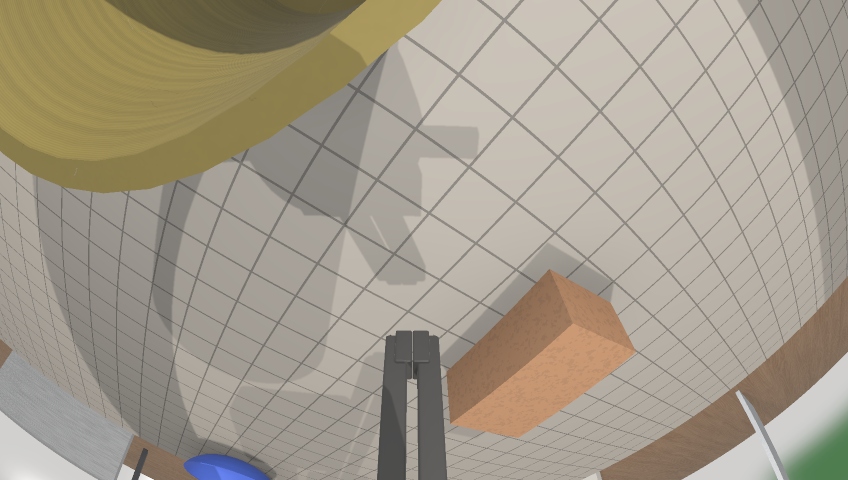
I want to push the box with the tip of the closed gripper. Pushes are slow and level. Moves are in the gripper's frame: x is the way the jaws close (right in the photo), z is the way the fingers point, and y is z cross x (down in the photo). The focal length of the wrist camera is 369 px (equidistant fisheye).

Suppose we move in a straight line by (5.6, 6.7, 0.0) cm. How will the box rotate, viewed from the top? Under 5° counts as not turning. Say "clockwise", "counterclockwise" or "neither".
counterclockwise
